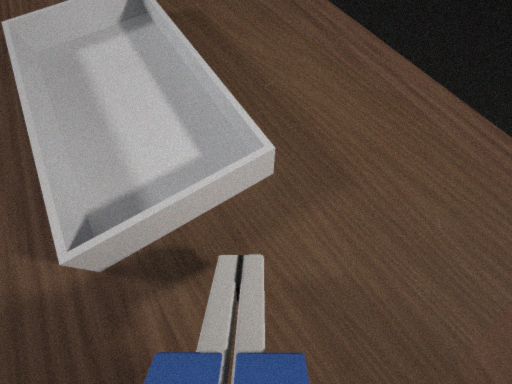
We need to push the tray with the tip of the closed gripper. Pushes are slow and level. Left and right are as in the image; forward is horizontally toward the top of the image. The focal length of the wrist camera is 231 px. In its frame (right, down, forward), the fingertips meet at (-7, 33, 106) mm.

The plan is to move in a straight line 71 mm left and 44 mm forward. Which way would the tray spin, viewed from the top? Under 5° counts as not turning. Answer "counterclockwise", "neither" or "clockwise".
clockwise
